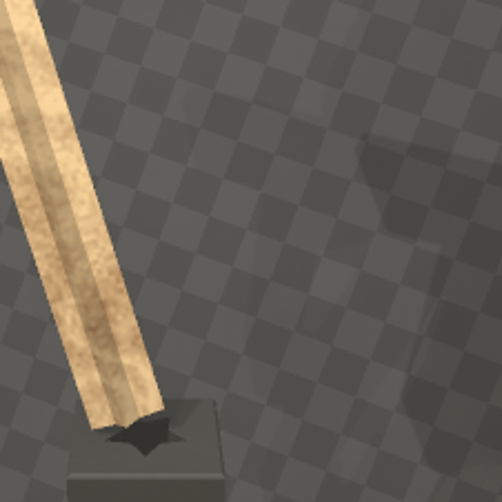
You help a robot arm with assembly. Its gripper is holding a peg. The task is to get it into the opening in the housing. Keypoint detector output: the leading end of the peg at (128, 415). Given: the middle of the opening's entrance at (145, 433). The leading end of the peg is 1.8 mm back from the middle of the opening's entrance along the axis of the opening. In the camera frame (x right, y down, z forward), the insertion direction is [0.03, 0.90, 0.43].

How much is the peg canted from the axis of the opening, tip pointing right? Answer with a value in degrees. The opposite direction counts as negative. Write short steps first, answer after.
Tip at (128, 415)
30 mm back along its center line: (47, 167)
If it were straight, that would be at (125, 164)
The difference has a component of 81.2 px left
At about 9.26 px/mm, that's 81.2 / 9.26 = 8.8 mm
Its tail end leans asin(8.8 / 30) = 17° that way, so its tip points right
Answer: 17
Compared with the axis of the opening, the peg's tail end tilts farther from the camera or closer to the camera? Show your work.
If it were straight, the peg would be seen about 61° from end-on
It's seen about 75° from end-on
Its tail end leans 75 - 61 = 14° farther from the camera, so its tip points closer to the camera
Answer: farther
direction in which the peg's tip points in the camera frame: [0.31, 0.93, 0.18]
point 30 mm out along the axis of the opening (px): (144, 183)
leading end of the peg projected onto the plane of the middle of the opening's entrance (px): (128, 428)
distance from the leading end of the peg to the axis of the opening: 2.3 mm
